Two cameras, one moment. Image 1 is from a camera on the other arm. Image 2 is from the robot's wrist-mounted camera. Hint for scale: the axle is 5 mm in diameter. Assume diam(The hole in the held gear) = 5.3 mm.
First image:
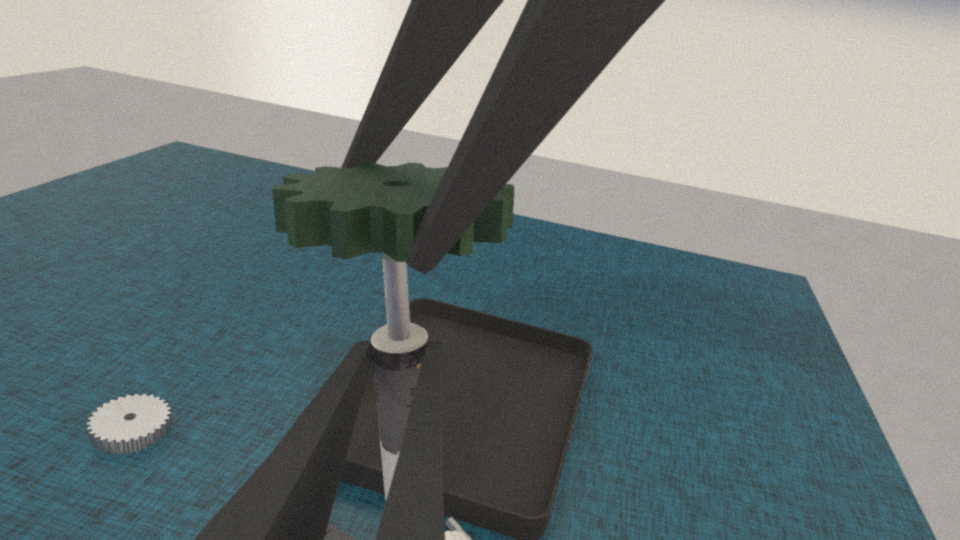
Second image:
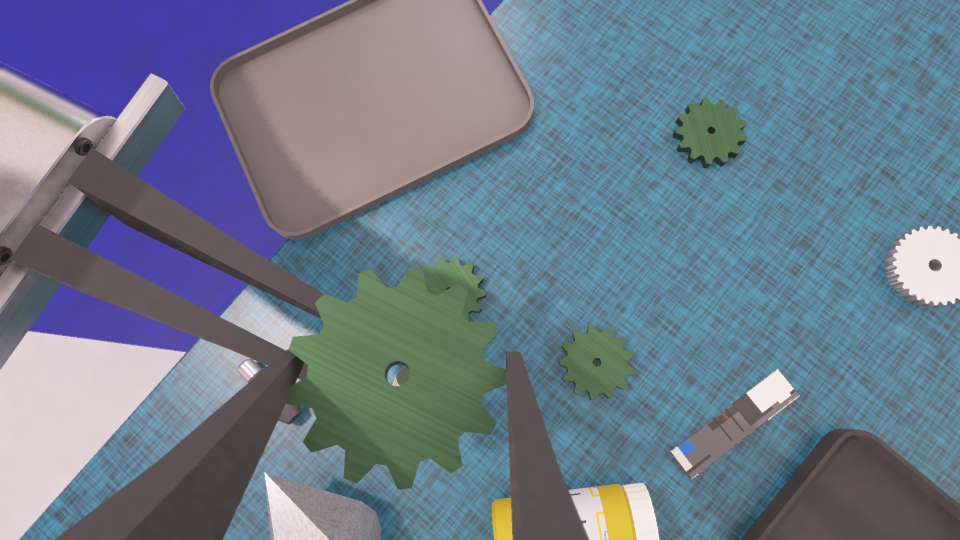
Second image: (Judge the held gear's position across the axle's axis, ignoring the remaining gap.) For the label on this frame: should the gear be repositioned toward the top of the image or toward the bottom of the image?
Top

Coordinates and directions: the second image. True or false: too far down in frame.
True

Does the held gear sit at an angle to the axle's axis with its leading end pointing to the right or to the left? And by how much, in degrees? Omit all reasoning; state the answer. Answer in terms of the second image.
5 deg left

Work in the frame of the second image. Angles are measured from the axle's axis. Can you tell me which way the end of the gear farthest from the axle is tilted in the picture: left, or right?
Right

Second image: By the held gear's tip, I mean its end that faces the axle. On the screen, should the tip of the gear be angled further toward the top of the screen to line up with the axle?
No

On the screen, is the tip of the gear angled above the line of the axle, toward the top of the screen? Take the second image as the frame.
Yes
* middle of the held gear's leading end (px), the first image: (396, 224)
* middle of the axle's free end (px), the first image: (394, 256)
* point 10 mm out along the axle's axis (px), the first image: (391, 211)
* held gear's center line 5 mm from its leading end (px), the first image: (396, 200)
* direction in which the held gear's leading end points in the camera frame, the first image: [-0.03, 0.94, 0.35]
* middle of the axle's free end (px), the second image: (407, 377)
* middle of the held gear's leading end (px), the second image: (399, 376)
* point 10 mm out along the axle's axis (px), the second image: (401, 371)
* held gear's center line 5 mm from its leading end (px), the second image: (398, 374)
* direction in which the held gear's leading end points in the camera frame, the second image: [-0.08, 0.23, 0.97]
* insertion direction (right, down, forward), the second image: [0.00, 0.30, 0.95]
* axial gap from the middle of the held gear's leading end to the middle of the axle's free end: 7.5 mm
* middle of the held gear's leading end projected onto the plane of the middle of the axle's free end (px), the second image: (403, 381)
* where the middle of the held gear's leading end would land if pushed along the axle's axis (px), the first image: (399, 257)

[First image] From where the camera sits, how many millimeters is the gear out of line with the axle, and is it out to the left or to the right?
1.0 mm, to the right

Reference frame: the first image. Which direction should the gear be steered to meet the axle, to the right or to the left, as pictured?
It should be steered to the left.
